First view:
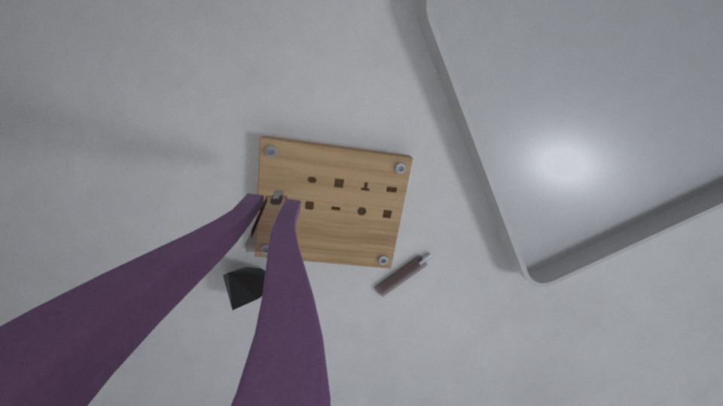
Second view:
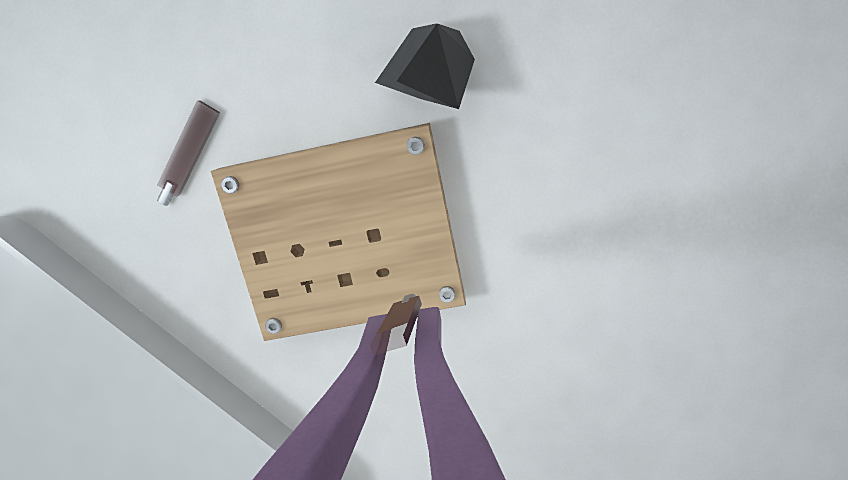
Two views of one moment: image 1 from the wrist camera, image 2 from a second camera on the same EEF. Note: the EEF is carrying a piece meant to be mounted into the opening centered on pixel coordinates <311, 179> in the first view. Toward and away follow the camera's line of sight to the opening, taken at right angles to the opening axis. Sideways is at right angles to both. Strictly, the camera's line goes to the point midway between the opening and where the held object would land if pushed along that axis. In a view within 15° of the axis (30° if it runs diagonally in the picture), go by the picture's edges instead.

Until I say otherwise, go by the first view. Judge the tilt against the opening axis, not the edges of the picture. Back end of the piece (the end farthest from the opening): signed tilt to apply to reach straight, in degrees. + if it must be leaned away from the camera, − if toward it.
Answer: -7°
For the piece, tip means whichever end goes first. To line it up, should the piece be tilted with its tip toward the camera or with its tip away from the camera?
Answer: Tilt it 7° with its tip away from the camera.
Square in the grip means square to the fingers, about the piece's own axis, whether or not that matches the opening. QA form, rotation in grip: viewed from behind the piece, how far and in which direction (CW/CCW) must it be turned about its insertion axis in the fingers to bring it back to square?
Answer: 9° CW
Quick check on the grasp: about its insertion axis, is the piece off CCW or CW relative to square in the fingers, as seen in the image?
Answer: CCW
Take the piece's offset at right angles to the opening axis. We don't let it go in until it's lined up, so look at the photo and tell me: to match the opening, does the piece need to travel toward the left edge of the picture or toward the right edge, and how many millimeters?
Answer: Toward the right edge, 10 mm
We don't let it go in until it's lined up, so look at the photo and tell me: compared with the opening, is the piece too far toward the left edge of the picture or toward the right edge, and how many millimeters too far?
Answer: Toward the left edge, 10 mm
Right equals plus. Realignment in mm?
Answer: 10 mm
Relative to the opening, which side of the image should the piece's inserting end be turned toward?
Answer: Right
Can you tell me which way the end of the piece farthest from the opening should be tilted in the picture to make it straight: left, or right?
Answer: Left
